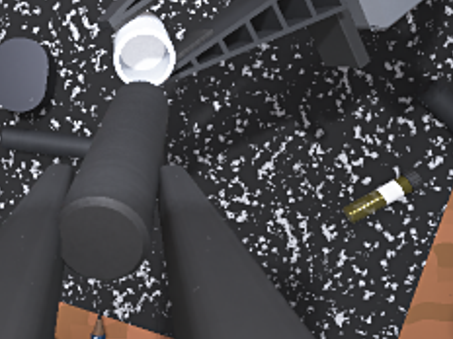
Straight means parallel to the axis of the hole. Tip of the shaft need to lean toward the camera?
Yes
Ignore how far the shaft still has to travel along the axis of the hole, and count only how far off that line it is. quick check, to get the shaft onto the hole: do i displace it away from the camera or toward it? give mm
toward the camera, 6.5 mm
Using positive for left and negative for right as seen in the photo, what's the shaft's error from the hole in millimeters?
+3.4 mm
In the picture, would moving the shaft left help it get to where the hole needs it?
No
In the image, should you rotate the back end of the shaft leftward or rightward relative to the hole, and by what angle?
Rightward, 8°
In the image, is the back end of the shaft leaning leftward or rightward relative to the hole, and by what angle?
Leftward, 8°
